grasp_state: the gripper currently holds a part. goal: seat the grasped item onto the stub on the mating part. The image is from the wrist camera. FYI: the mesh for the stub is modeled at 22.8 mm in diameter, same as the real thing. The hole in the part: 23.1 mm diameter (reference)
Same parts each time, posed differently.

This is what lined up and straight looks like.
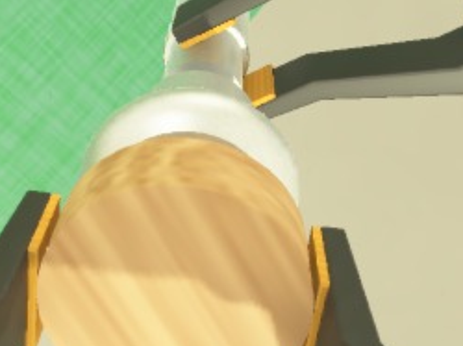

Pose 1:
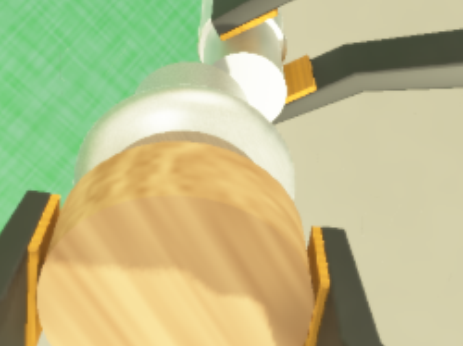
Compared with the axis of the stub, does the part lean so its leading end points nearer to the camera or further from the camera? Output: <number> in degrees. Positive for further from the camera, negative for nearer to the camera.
-2
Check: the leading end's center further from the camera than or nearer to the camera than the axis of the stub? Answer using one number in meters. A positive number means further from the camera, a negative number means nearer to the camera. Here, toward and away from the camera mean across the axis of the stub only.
+0.0014
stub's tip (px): (242, 92)

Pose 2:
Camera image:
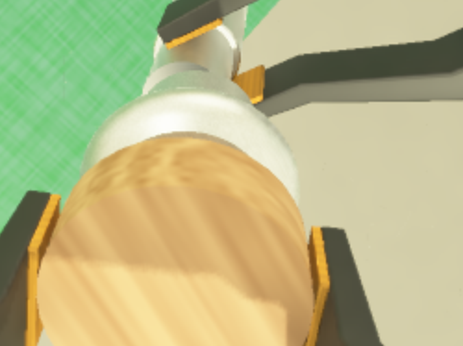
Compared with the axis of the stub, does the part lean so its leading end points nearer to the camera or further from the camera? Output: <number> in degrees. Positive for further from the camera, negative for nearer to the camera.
+1
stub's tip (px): (184, 101)

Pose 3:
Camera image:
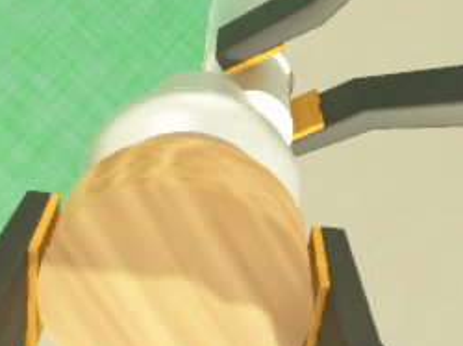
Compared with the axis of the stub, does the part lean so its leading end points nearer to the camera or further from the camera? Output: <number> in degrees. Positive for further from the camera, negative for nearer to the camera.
0
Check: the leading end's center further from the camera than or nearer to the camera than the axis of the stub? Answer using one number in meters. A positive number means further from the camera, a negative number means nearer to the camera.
-0.0013
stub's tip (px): (247, 131)

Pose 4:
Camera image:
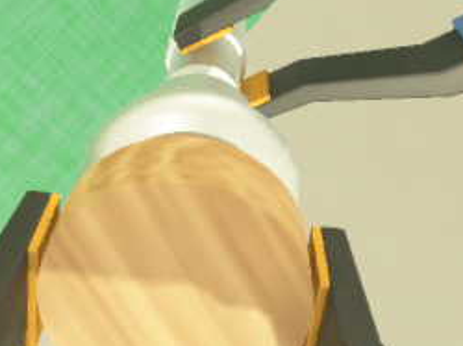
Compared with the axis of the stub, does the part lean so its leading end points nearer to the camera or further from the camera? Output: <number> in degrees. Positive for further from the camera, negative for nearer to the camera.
0
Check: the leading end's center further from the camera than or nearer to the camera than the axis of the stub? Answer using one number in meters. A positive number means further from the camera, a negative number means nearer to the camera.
-0.0051
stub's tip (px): (200, 101)

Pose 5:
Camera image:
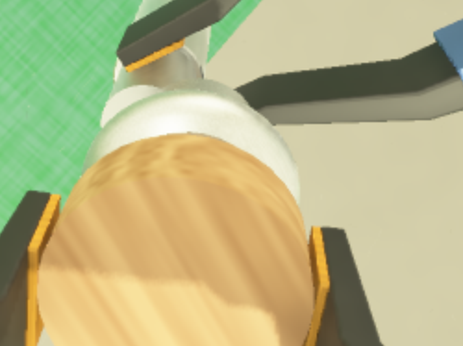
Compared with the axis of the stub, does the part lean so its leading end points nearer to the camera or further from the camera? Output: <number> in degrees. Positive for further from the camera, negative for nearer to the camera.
+2
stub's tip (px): (145, 126)

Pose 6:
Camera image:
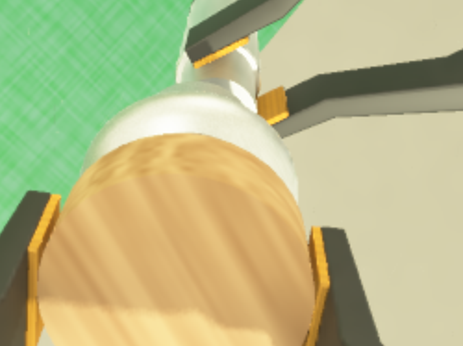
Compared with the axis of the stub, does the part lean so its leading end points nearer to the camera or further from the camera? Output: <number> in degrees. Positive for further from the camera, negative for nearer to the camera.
0
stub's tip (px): (215, 117)

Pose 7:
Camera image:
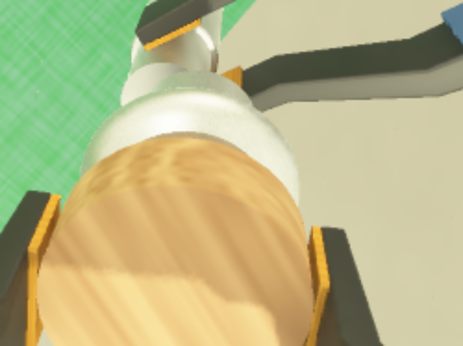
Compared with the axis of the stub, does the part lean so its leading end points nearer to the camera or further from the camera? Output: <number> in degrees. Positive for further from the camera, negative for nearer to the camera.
0
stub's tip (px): (163, 102)
